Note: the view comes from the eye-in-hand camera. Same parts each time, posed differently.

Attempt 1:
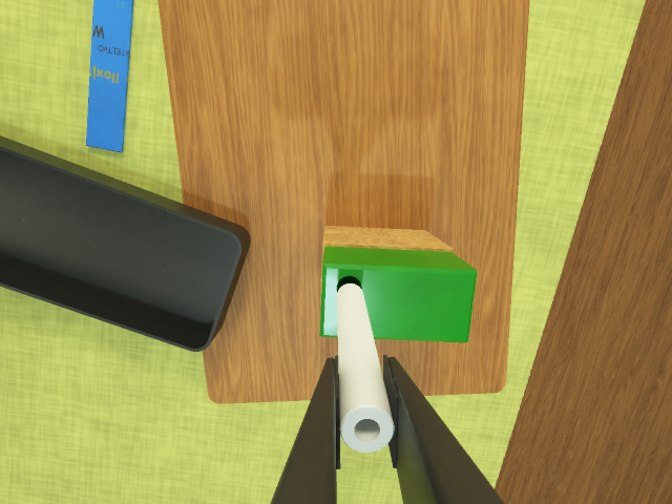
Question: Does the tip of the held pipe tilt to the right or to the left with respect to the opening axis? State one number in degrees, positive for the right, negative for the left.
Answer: 0

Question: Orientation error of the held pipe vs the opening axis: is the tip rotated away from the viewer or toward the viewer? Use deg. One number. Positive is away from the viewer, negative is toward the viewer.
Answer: 0
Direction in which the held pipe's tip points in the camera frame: [0.00, -0.21, 0.98]

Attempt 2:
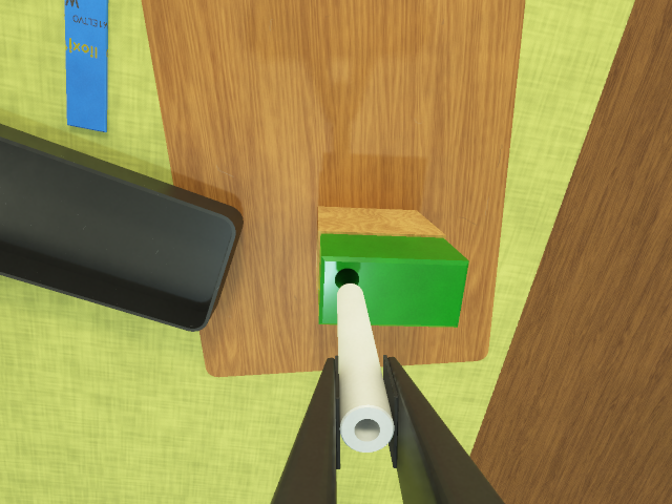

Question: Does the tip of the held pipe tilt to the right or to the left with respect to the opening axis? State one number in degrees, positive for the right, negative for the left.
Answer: 1

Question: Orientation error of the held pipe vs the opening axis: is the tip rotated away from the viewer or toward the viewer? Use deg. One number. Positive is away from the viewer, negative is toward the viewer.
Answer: 7
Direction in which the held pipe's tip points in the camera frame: [0.00, -0.21, 0.98]

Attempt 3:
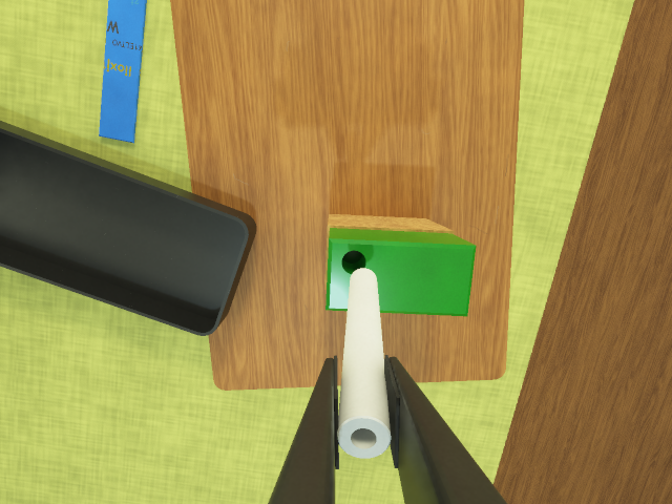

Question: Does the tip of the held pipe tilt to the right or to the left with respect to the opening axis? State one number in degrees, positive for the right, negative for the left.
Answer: 4

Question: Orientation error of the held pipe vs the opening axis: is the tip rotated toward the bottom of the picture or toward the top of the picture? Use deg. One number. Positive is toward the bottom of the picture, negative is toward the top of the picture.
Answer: -7
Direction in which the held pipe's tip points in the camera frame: [0.07, -0.32, 0.95]

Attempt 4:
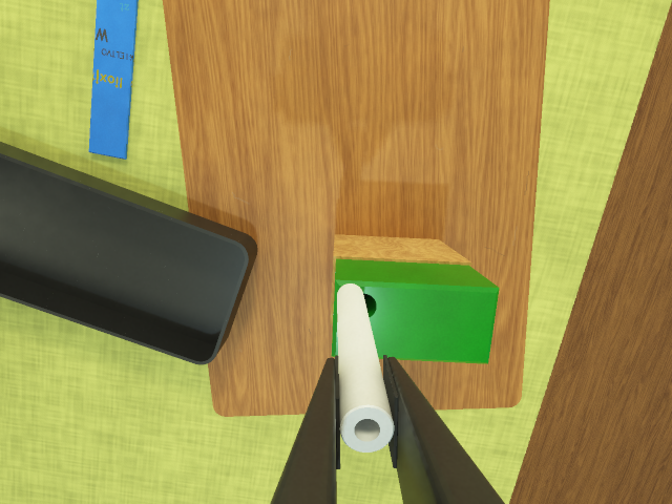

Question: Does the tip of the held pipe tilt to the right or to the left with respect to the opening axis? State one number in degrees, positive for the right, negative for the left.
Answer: -1

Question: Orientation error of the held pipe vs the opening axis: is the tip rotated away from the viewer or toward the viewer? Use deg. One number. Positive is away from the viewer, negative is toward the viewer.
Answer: 0
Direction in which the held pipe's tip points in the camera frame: [0.00, -0.21, 0.98]

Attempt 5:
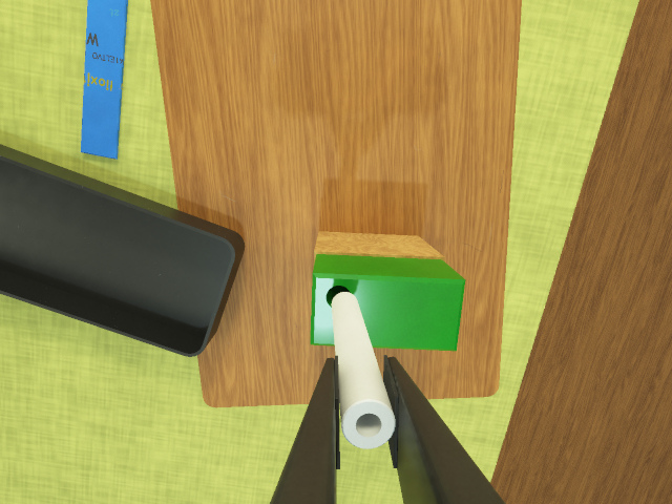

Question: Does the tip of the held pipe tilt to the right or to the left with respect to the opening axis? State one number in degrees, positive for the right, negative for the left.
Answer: -2

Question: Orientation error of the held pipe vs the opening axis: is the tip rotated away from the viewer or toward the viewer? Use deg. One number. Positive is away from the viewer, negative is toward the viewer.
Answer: 3
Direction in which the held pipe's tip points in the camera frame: [-0.04, -0.16, 0.99]

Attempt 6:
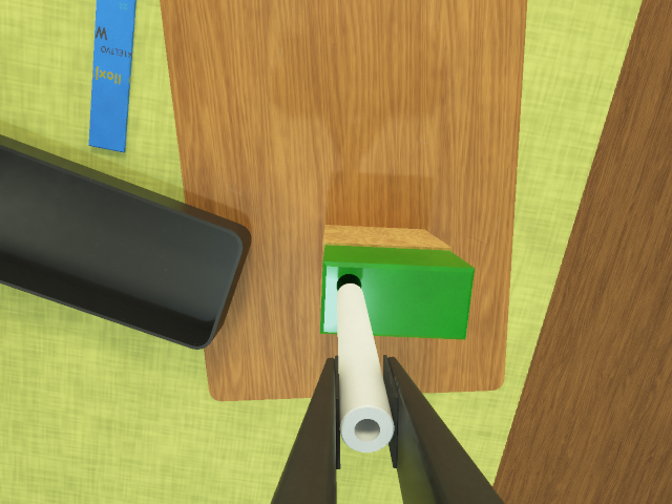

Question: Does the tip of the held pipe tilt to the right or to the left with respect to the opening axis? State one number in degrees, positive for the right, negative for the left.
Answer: 0

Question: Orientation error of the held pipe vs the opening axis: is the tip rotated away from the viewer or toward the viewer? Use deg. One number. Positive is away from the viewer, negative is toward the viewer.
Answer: 0
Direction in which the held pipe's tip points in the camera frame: [0.00, -0.21, 0.98]

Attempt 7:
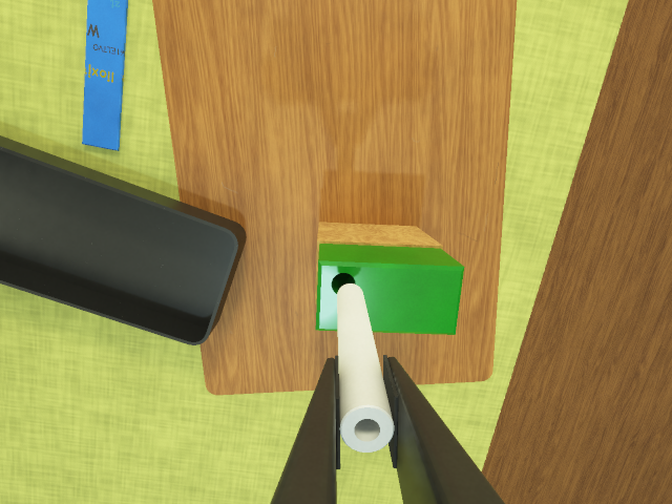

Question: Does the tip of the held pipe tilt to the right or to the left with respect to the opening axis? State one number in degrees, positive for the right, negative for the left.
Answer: 1

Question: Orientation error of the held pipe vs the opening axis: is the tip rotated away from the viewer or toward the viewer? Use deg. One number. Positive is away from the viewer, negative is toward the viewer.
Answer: 1
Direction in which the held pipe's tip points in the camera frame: [0.00, -0.21, 0.98]

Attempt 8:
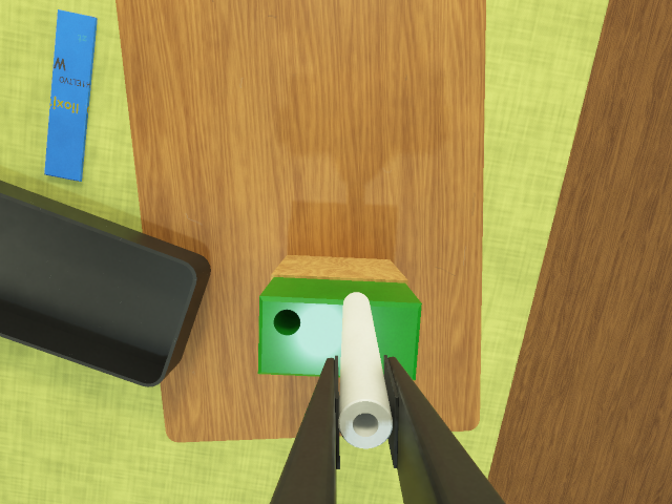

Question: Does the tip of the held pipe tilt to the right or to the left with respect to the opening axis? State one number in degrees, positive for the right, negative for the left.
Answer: 2

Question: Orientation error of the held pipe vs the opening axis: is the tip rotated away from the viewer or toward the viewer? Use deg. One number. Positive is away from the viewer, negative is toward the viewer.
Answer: -1
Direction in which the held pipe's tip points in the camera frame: [0.03, -0.15, 0.99]
